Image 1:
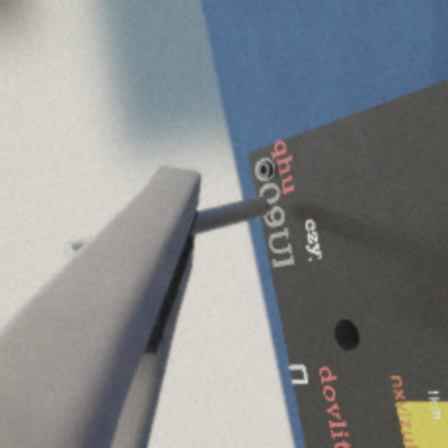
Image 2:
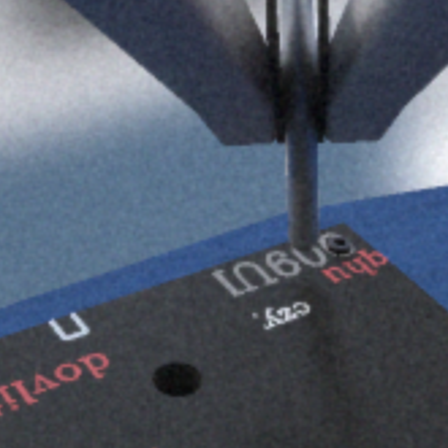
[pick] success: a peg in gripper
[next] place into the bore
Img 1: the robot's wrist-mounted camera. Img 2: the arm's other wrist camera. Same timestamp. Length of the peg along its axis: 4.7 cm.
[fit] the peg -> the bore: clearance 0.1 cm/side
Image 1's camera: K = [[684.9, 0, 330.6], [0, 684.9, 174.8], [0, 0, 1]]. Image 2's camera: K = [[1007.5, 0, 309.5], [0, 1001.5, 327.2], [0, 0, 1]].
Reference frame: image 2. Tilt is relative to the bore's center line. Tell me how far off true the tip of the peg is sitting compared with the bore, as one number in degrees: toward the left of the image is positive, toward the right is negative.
-9°
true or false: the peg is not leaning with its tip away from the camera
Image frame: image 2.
true
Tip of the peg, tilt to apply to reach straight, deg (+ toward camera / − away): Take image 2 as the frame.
-3°
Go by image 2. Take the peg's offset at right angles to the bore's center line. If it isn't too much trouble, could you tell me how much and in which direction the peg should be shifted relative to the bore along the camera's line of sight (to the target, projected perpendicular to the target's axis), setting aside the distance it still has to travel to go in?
30.2 mm toward the camera
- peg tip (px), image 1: (266, 205)
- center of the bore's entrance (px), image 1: (346, 335)
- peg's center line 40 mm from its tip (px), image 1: (103, 246)
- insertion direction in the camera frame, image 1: [0.65, -0.05, 0.76]
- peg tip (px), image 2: (303, 248)
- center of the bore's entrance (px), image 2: (177, 379)
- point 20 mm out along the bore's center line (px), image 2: (184, 268)
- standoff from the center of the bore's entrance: 0.0031 m
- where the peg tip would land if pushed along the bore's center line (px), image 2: (301, 263)
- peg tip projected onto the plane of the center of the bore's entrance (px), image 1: (276, 203)
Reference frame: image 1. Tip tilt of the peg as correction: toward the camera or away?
As correction, the tip should be tilted 8° away from the camera.
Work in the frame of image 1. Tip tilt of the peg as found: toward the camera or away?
As found, the tip is tilted 8° toward the camera.
